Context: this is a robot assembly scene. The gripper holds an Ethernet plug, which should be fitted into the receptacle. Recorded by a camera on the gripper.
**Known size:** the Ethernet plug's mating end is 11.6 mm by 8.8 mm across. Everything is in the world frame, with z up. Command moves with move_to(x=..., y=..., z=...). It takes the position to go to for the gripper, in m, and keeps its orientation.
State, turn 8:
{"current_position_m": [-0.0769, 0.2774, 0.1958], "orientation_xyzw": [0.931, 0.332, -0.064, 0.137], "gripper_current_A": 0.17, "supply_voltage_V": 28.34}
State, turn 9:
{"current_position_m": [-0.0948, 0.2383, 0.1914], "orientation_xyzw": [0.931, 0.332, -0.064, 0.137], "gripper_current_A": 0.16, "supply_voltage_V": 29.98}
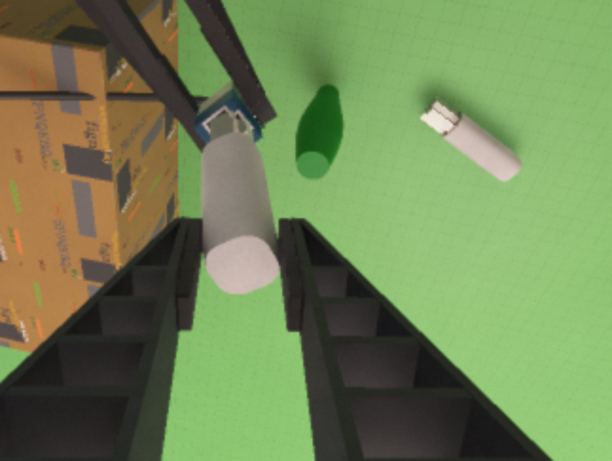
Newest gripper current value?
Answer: 0.16 A
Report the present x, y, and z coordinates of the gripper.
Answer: [-0.0948, 0.2383, 0.1914]
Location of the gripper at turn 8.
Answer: [-0.0769, 0.2774, 0.1958]
